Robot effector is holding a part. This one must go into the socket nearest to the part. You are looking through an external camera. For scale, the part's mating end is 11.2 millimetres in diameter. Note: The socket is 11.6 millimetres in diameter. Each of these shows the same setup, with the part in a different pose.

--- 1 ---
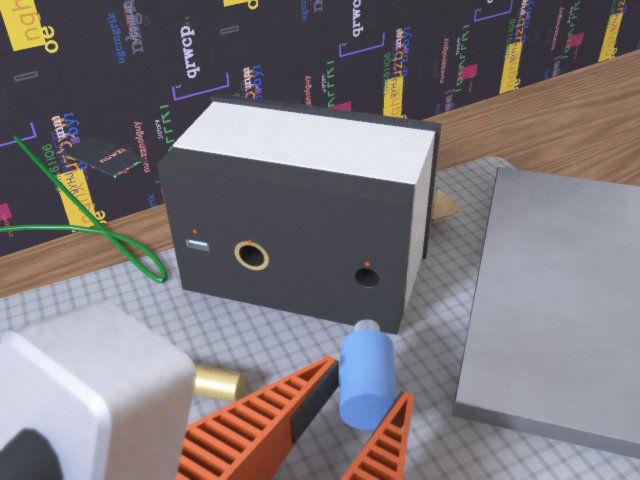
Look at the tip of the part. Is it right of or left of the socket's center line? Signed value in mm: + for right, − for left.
8
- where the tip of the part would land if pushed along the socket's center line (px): x=380, y=289
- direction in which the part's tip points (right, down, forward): [0.04, -0.63, 0.78]

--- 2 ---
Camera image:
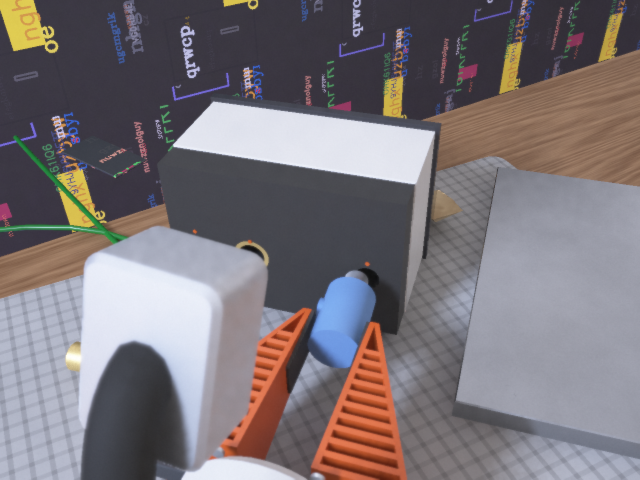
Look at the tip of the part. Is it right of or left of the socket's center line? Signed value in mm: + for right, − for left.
-4
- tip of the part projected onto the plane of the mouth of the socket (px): x=358, y=276
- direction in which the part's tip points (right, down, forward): [0.25, -0.61, 0.75]
